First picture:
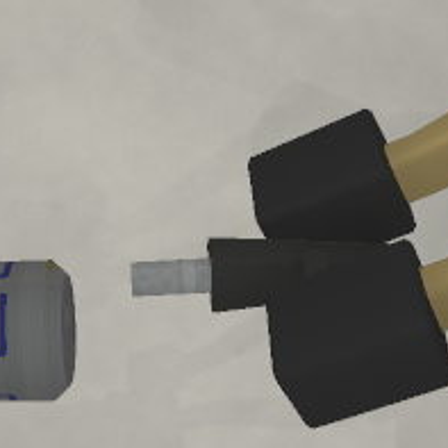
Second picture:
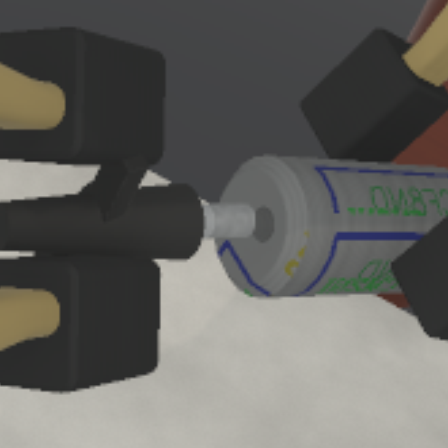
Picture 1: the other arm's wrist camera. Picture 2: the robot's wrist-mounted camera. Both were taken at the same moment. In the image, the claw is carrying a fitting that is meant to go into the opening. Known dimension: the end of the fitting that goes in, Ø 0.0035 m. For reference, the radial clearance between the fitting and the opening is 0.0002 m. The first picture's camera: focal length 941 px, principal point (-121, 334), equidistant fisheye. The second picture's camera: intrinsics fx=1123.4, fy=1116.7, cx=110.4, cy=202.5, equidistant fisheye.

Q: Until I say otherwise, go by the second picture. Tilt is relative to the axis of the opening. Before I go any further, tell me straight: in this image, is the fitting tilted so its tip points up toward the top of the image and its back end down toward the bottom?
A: Yes
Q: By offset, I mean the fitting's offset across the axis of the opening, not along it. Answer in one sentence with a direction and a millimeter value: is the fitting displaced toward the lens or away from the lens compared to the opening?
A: It is displaced 6.0 mm toward the lens.
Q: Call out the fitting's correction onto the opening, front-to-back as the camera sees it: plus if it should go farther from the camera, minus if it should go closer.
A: +6.0 mm
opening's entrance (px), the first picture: (66, 317)
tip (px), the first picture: (131, 279)
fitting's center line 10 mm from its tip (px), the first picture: (228, 274)
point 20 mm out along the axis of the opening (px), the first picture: (250, 312)
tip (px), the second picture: (245, 220)
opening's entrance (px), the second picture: (262, 224)
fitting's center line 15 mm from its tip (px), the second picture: (123, 223)
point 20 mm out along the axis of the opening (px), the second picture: (110, 222)
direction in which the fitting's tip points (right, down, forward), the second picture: [0.85, -0.01, 0.53]
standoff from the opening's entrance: 7.4 mm
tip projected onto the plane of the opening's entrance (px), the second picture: (299, 221)
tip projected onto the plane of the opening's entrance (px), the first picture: (60, 282)
